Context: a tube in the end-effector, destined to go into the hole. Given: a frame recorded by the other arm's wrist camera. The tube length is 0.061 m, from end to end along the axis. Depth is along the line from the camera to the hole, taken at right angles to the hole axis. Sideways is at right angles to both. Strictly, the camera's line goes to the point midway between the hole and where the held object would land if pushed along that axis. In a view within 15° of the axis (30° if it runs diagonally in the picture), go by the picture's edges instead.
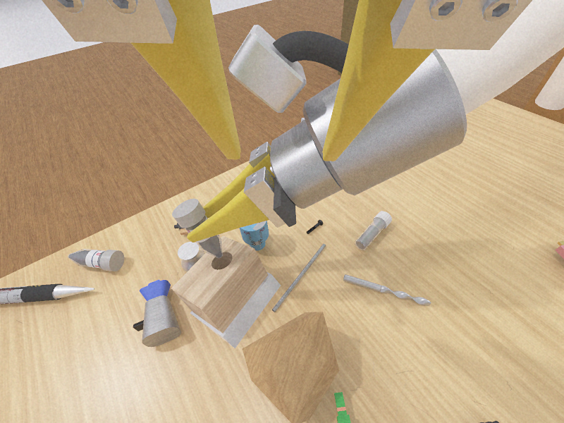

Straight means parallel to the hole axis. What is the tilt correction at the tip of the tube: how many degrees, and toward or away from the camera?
4° away from the camera
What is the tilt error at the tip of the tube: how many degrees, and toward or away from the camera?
4° toward the camera
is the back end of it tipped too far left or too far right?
left
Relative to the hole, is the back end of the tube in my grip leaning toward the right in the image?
No
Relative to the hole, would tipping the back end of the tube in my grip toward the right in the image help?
Yes
